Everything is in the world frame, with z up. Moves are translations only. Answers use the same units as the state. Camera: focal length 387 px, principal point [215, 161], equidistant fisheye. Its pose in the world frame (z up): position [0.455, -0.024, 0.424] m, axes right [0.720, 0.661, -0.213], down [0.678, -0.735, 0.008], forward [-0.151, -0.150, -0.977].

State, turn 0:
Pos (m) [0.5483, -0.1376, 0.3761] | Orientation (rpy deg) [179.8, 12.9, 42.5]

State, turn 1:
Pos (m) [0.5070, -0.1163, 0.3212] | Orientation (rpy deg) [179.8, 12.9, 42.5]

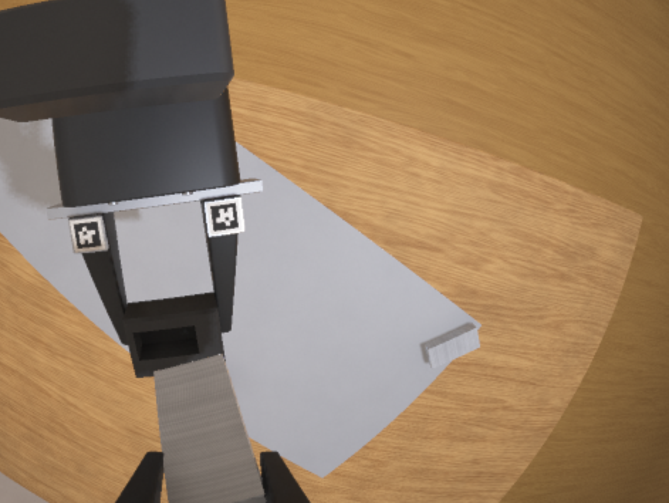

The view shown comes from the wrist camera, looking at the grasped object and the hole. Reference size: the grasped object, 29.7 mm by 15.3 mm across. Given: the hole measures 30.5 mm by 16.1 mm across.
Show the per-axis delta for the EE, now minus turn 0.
[-0.0413, 0.0213, -0.0549]

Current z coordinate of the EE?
0.3212 m

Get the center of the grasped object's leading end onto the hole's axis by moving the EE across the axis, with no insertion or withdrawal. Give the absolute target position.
[0.4982, -0.1233, 0.3247]

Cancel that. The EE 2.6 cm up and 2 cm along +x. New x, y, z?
[0.5270, -0.1163, 0.3472]
